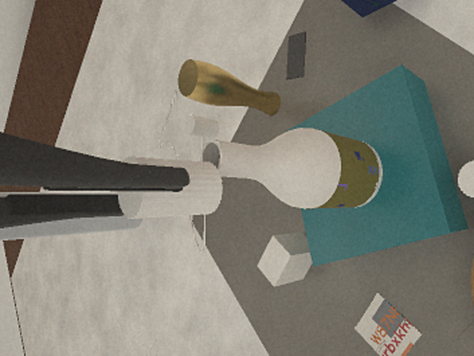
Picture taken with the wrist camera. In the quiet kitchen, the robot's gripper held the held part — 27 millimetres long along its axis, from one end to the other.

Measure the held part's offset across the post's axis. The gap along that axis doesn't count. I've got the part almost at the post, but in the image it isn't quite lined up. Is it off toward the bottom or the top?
bottom

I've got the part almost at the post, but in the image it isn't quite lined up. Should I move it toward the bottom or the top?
top

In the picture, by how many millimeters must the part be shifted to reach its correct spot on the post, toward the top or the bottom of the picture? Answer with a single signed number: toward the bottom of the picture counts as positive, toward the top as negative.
-12.3 mm

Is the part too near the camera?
Yes

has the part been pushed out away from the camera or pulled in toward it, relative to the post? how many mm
pulled in toward the camera, 2.5 mm

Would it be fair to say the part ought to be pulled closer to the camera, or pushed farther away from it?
pushed
